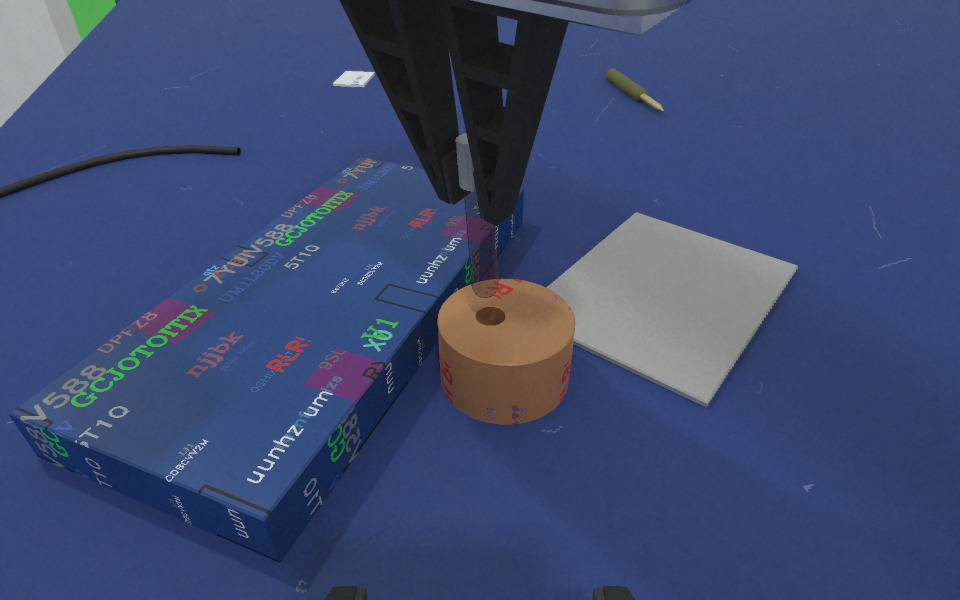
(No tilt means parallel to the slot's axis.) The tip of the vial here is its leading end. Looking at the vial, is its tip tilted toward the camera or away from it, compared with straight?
toward
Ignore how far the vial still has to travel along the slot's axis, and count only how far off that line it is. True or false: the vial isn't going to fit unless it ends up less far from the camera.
False
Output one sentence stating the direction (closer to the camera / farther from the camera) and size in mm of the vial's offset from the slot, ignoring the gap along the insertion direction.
The vial is 3 mm closer to the camera.
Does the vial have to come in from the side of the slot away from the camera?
No
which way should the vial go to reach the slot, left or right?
right
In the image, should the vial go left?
No
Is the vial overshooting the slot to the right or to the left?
left
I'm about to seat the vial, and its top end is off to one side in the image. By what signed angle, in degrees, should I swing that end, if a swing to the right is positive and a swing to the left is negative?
3.7°
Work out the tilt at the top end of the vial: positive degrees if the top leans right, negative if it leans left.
-3.7°
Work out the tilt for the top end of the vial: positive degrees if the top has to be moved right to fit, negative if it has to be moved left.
+3.7°
